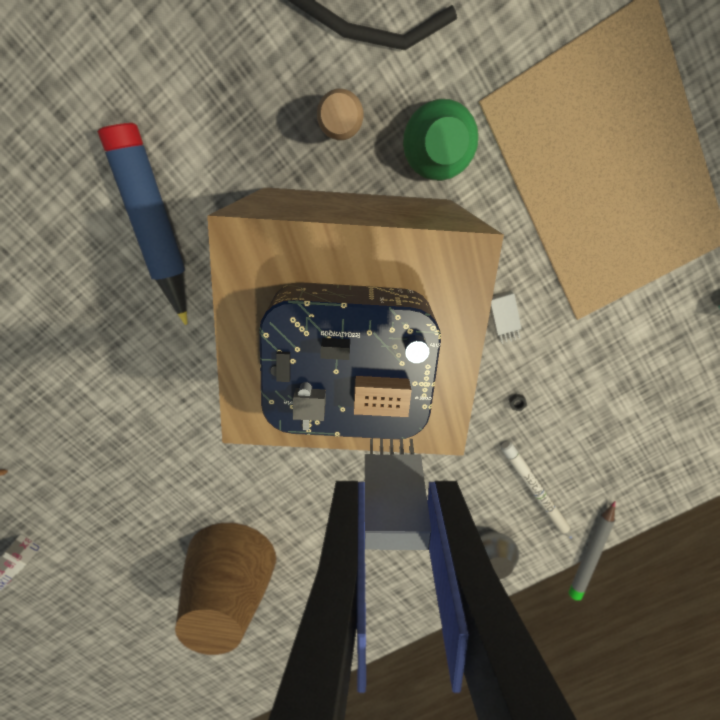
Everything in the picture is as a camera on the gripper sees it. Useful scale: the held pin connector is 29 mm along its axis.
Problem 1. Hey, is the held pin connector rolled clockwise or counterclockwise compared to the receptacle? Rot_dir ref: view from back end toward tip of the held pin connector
counterclockwise
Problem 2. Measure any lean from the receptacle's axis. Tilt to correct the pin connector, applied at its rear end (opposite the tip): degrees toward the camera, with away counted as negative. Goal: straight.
9°
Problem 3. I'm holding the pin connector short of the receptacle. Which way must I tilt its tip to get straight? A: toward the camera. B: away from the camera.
B
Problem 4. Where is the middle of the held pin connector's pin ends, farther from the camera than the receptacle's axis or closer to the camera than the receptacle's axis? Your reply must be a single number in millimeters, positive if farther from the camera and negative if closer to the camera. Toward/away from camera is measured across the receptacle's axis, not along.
-5
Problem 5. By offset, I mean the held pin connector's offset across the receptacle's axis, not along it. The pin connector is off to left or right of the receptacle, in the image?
Right
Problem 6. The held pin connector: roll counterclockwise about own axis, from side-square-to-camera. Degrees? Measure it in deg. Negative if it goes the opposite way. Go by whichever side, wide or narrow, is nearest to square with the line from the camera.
-5
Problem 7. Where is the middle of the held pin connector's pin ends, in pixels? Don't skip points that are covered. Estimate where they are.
[391, 443]
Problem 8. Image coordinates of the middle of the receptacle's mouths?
[382, 402]
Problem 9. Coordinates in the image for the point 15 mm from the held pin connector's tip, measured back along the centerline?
[393, 488]
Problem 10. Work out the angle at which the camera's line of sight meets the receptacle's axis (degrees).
30
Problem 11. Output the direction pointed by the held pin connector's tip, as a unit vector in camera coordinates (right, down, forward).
[0.01, -0.55, 0.83]
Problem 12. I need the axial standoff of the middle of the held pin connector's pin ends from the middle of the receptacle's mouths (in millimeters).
31
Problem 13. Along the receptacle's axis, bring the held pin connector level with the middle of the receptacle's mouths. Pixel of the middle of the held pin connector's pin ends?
[385, 387]
